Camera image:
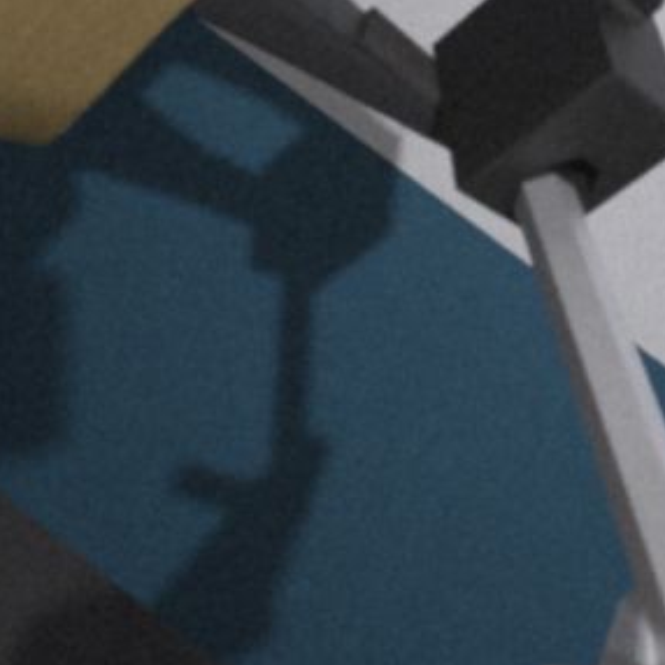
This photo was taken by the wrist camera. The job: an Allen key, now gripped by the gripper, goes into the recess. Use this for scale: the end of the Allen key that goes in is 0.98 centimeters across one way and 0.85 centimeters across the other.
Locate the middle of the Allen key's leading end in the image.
(542, 194)
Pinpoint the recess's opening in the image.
(570, 179)
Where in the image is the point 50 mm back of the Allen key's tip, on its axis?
(640, 470)
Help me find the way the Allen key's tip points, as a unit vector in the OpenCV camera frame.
[-0.26, -0.71, 0.65]
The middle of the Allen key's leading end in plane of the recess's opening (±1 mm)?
yes
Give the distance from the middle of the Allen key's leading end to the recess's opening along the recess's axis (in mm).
0.8 mm
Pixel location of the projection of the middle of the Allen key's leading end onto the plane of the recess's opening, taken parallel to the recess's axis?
(541, 190)
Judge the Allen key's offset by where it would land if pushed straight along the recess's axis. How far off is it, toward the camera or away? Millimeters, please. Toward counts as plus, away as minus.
-1.1 mm
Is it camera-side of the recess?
No.
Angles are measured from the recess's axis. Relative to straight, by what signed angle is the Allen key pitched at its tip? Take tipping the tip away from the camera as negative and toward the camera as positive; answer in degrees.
-2°
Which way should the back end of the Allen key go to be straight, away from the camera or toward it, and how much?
Away from the camera, 2 degrees.
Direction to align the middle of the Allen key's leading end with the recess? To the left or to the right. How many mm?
right, 4.7 mm
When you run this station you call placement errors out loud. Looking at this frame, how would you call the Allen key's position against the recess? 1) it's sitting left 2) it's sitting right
1
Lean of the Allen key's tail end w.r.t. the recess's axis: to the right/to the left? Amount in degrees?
right, 5°
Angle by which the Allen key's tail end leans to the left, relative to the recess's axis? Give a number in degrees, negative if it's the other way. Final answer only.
-5
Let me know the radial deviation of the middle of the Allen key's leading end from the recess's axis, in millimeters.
4.8 mm
